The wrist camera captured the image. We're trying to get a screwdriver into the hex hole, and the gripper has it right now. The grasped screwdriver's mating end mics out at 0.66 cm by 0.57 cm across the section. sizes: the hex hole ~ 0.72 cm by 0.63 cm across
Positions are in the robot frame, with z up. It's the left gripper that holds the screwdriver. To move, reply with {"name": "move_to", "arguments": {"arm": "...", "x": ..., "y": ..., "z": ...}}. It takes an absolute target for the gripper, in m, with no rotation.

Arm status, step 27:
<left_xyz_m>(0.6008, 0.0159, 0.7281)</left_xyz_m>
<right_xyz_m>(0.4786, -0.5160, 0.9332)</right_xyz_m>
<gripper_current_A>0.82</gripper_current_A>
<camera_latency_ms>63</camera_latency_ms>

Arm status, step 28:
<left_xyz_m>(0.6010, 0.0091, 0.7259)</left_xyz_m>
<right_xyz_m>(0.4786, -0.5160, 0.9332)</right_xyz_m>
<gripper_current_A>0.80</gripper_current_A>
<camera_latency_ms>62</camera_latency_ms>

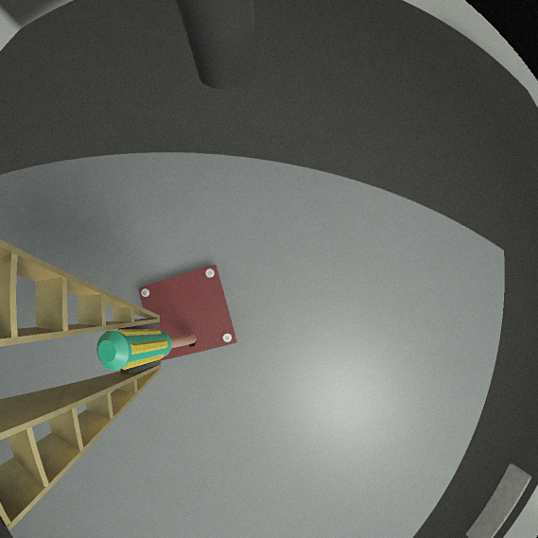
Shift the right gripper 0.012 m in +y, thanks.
{"name": "move_to", "arguments": {"arm": "right", "x": 0.4786, "y": -0.5040, "z": 0.9332}}
